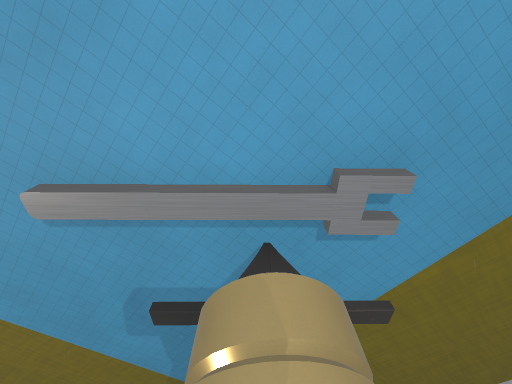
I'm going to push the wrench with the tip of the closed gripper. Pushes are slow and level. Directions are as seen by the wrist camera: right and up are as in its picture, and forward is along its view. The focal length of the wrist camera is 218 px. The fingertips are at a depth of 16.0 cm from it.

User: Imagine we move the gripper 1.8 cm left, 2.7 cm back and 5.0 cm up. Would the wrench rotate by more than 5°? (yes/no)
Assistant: yes

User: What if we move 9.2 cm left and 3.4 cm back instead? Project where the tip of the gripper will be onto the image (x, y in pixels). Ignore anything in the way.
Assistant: (111, 260)

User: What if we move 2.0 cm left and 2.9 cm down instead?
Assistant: (239, 285)
